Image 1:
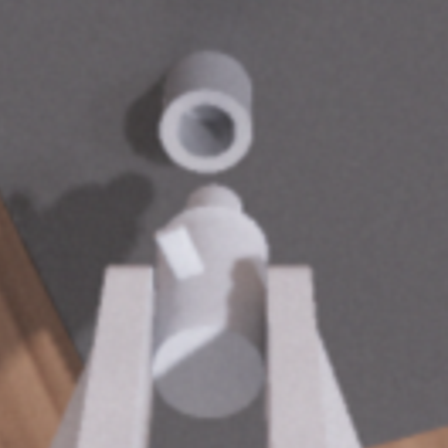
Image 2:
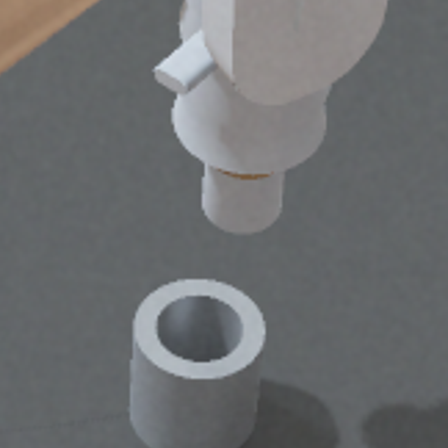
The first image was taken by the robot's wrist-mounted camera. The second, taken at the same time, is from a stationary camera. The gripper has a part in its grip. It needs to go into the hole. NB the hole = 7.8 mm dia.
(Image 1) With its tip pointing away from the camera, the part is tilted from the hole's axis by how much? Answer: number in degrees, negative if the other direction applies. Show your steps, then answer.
Tip at (213, 208)
30 mm back along its center line: (209, 345)
If it were straight, that would be at (209, 345)
The difference has a component of 0.0 px away from the camera
At about 7.61 px/mm, that's 0.0 / 7.61 = 0.0 mm
Its back end leans asin(0.0 / 30) = 0° that way
Answer: 0
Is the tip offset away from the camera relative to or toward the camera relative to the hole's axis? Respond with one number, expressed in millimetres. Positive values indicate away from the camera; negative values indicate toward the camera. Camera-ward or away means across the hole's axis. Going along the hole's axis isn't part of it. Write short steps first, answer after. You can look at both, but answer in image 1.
Image 1: tip at (213, 208), hole at (206, 131)
Image 2: tip at (241, 205), hole at (199, 328)
Let g be the gap along the axis, d the offset away from image 1's camera, and s the offset to the right in image 1
s ≈ 1.3 mm
In image 1 it looks 9.4 mm out along the axis: 0.45 g + 0.89 d - 0.01 s = 9.4
In image 2 it looks 10.8 mm out along the axis: 0.65 g + 0.39 d + 0.65 s = 10.8
Solving: g = 12.9 mm, d = 4.1 mm
Answer: 4.1
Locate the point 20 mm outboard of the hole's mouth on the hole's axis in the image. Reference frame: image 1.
(203, 208)
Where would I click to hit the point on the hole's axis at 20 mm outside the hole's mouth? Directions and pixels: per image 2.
(212, 173)
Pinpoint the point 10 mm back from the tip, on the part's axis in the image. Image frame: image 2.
(249, 124)
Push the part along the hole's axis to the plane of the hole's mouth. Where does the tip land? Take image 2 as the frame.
(232, 304)
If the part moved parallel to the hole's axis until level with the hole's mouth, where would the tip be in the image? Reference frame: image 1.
(215, 159)
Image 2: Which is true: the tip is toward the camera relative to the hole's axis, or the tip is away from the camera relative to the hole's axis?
away
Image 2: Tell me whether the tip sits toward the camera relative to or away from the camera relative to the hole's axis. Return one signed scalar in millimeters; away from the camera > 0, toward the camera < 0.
3.2
